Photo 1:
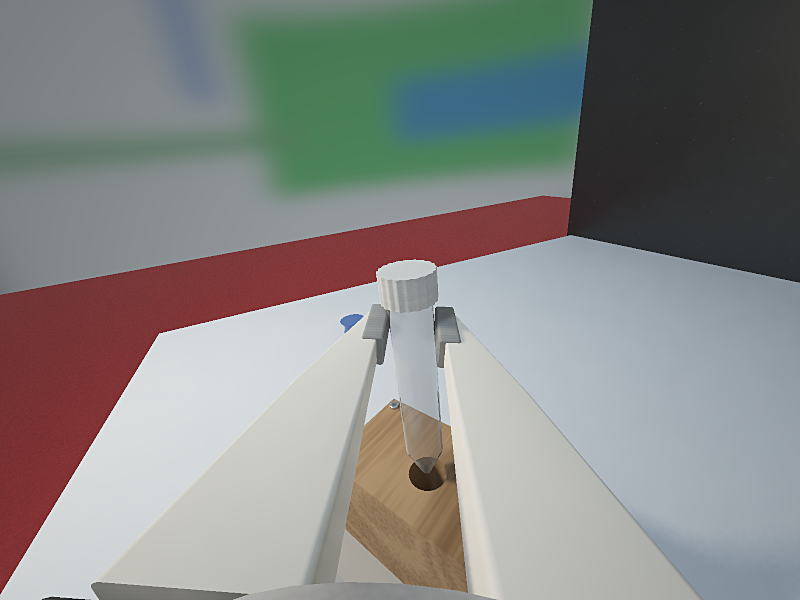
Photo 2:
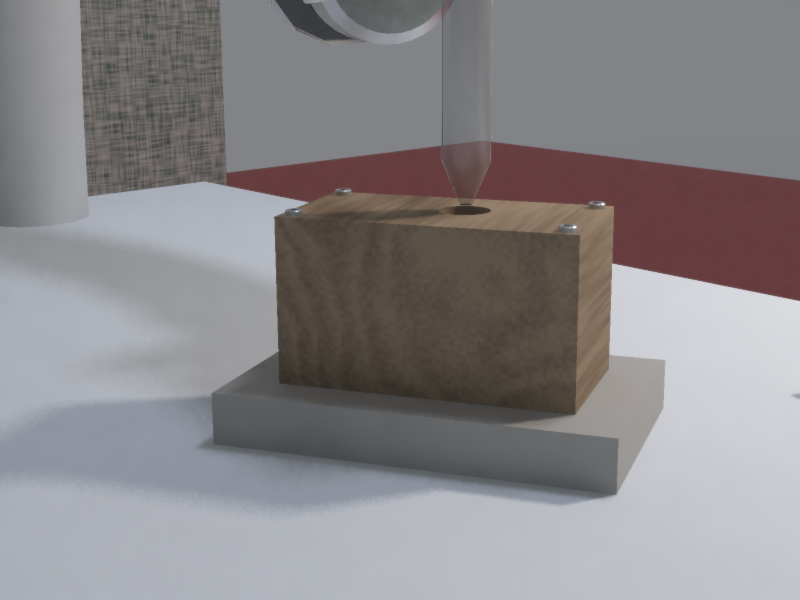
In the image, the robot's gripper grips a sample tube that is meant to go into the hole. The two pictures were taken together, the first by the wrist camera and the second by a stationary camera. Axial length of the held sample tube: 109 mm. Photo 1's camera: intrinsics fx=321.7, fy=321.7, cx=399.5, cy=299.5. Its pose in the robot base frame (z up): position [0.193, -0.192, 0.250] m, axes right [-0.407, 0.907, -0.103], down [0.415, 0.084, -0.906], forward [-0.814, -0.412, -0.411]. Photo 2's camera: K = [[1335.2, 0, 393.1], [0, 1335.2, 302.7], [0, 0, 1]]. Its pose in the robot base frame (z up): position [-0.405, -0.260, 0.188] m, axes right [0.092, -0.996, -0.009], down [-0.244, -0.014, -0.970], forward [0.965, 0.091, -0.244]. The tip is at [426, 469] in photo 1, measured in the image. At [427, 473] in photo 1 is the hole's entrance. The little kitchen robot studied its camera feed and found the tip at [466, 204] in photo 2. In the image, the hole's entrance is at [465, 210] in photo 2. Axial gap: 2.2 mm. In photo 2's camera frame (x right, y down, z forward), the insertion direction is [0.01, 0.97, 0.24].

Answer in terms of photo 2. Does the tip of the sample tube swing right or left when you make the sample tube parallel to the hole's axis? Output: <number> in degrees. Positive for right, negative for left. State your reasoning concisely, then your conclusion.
Tip at [466, 204]
50 mm back along its center line: [466, 69]
If it were straight, that would be at [466, 69]
The difference has a component of 0.3 px right
At about 2.75 px/mm, that's 0.3 / 2.75 = 0.1 mm
Its rear end leans asin(0.1 / 50) = 0° that way
So: 0
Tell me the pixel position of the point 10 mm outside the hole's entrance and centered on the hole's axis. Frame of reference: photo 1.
[426, 459]
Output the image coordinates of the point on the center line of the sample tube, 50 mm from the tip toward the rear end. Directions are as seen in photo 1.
[418, 393]
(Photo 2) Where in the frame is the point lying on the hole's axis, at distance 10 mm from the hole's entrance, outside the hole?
[465, 183]
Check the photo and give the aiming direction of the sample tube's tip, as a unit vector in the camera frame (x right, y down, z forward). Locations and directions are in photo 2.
[0.01, 0.97, 0.24]
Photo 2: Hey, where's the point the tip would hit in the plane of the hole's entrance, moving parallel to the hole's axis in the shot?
[466, 210]
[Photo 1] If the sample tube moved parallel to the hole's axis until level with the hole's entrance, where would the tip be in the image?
[426, 472]
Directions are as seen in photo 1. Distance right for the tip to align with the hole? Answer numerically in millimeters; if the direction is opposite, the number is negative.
+0.3
